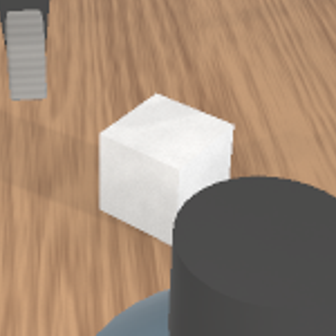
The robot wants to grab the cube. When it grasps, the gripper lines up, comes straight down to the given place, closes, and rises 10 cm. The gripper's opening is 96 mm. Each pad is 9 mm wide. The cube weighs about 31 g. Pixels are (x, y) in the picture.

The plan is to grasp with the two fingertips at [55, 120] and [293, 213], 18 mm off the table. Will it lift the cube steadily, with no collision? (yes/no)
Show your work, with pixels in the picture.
Way in: clear.
The fingers overlap it by 15 mm from their tips.
Width at the pads: 33 mm
Once gripped, the pads press on it about 5° from head-on.
Weight: about 31 g
Center of mass: [165, 167], 1 mm horizontally from the middle of where it's gripped
The pads can hold that.
Answer: yes
